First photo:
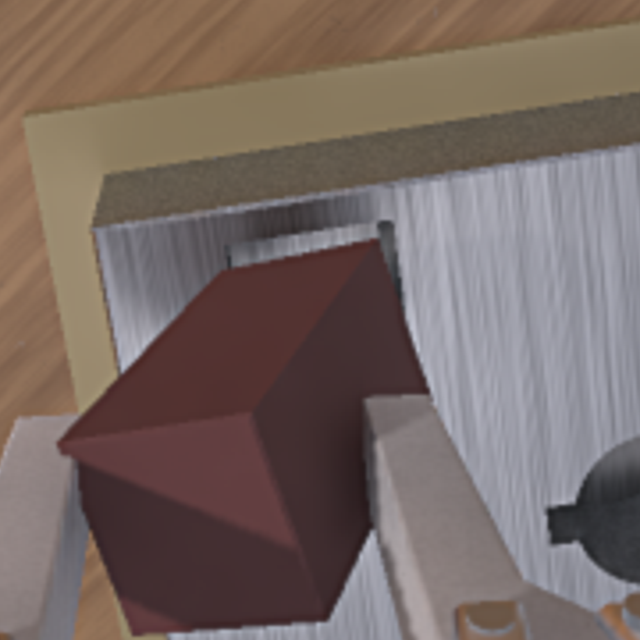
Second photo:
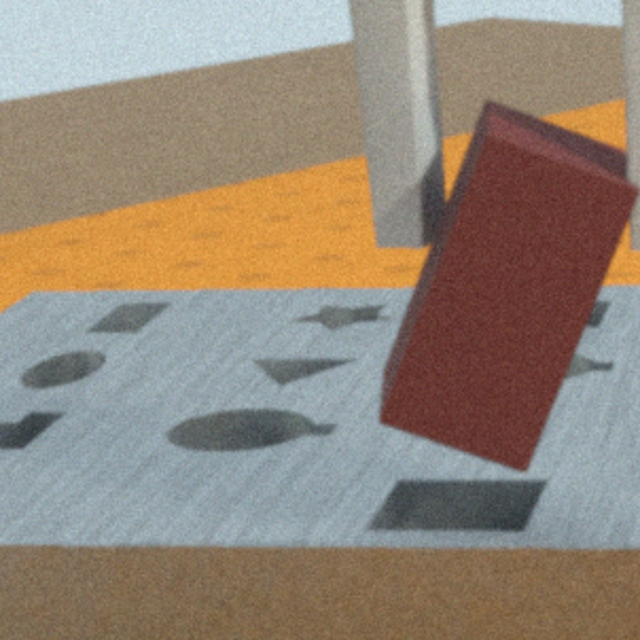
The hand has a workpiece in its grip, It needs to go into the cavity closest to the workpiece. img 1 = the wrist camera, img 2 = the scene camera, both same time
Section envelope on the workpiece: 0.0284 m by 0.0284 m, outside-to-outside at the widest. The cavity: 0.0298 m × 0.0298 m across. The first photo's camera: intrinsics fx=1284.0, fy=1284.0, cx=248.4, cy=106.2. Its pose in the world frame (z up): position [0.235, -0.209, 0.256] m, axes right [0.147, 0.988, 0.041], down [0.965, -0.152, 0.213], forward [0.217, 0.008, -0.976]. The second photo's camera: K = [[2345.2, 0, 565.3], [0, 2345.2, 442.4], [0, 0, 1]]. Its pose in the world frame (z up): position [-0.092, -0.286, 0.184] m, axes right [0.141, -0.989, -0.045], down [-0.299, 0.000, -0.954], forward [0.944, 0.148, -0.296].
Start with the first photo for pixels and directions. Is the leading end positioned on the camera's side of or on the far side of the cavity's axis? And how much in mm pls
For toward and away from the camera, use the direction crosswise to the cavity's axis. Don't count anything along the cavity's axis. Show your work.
The first photo: leading end at [325, 332], cavity at [320, 312]
The second photo: leading end at [452, 422], cavity at [459, 504]
Let g be the gap along the axis, d the offset away from the first photo's camera, and s the offset to the right in the first photo
s ≈ 0.0 mm
In the first photo it looks 3.4 mm out along the axis: 0.38 g + 0.93 d = 3.4
In the second photo it looks 15.3 mm out along the axis: 0.95 g + 0.32 d + 0.03 s = 15.3
Solving: g = 17.2 mm, d = -3.4 mm
Final answer: Camera's side, 3.4 mm
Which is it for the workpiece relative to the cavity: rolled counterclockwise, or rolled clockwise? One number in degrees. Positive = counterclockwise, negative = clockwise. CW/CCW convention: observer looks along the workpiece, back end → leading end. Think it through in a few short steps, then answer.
Across its leading end, its midline runs from [298, 255] to [352, 407]
Matched to the cavity, that would run from [314, 254] to [337, 408]
So it's rolled about 11° counterclockwise
Final answer: 11
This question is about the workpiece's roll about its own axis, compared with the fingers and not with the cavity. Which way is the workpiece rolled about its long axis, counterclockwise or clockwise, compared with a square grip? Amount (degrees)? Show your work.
Across its leading end, its midline runs from [298, 255] to [352, 407]
Square in the fingers, that would run from [323, 254] to [327, 407]
So it's rolled about 18° counterclockwise
Final answer: Counterclockwise, 18°
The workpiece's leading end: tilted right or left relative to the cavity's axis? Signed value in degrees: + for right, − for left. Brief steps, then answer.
Leading end at [325, 332]
50 mm back along its center line: [208, 502]
If it were straight, that would be at [365, 486]
The difference has a component of 158.6 px left
At about 7.89 px/mm, that's 158.6 / 7.89 = 20.1 mm
Its back end leans asin(20.1 / 50) = 24° that way, so its leading end points right
Final answer: 24
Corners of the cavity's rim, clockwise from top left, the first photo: [224, 245], [393, 219], [413, 376], [249, 402]
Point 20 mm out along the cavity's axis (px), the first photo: [332, 357]
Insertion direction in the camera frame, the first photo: [-0.04, -0.21, 0.98]
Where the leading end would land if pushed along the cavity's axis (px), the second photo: [457, 510]
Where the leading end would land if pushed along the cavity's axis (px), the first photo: [316, 295]
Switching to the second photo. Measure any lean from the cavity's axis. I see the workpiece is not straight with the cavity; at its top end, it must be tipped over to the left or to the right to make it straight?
It must be tipped to the left.
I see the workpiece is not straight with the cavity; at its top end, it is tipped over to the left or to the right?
It is tipped to the right.
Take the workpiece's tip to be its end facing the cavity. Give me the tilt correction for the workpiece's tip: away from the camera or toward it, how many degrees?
Toward the camera, 4°
